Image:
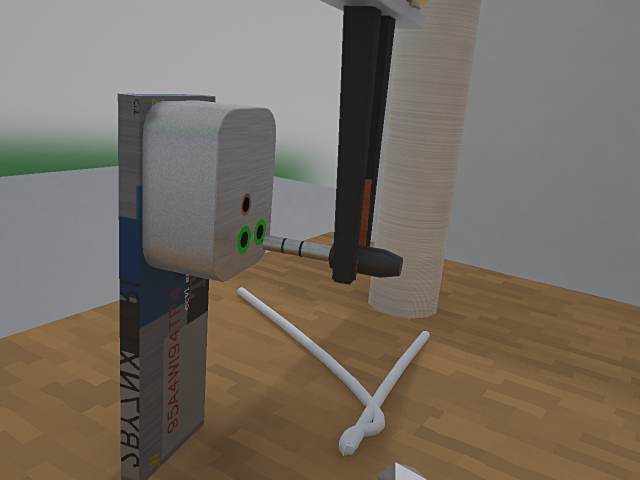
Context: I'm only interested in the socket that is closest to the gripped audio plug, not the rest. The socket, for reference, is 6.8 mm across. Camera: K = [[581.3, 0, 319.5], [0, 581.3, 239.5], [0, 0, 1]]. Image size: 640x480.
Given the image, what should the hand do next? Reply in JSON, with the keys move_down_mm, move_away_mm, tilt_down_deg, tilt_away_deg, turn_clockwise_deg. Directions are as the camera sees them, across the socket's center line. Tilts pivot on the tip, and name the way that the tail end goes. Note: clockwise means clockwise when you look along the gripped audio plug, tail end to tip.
{"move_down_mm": 0.5, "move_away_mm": -0.8, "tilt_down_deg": 0, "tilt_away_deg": -2, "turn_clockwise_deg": 0}

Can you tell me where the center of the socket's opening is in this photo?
[244, 239]

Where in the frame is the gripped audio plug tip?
[263, 241]

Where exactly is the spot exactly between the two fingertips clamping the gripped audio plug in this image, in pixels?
[350, 274]

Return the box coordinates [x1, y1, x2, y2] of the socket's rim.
[240, 231, 248, 247]

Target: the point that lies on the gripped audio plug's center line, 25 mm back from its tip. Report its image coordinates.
[321, 252]

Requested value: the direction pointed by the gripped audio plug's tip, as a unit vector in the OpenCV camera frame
[-0.95, -0.17, 0.27]

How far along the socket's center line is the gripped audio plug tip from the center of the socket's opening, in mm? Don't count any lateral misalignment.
8 mm

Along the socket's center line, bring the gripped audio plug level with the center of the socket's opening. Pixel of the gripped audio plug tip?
[245, 238]
